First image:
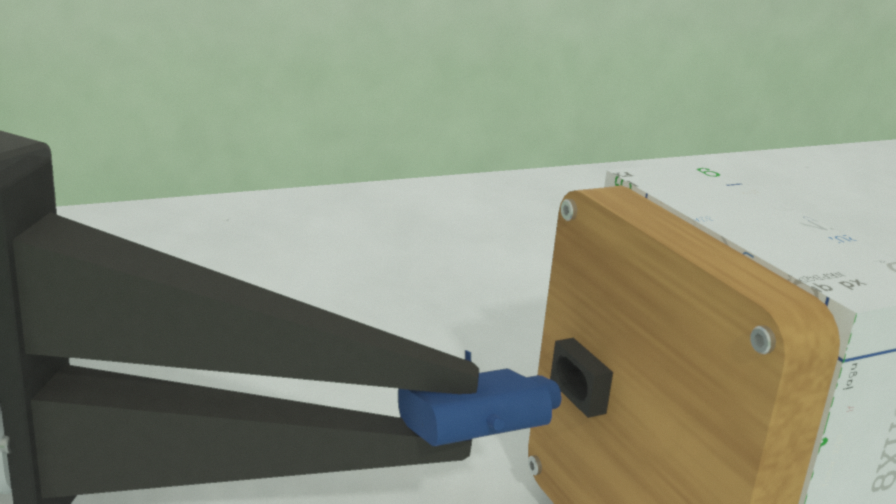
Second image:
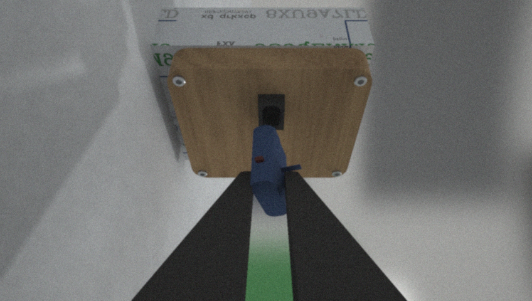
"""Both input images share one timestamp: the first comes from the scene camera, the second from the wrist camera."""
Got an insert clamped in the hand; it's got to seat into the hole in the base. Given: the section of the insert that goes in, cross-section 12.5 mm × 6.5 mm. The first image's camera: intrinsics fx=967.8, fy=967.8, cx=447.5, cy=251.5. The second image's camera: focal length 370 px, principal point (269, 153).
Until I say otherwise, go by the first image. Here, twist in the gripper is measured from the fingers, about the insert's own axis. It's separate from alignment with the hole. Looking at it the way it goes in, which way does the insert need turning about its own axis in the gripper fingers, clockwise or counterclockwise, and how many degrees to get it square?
17° clockwise
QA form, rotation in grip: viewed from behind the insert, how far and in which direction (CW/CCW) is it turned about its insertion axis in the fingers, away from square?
17° CCW
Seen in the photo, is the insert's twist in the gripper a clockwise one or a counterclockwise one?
It's a counterclockwise twist.
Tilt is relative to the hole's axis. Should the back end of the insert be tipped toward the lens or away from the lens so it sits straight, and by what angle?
Toward the lens, 3°
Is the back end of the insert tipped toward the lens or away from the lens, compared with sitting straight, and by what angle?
Away from the lens, 3°
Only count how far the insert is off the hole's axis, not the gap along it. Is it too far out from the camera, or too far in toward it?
Too far in toward the camera, 2 mm.
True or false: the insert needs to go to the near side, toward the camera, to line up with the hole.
False
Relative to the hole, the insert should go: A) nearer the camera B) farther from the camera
B
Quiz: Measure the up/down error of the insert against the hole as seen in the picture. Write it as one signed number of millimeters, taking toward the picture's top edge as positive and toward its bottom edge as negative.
-2 mm
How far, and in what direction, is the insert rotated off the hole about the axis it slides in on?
17 degrees counterclockwise
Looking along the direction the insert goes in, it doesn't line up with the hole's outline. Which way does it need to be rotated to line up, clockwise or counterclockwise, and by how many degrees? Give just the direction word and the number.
clockwise 17
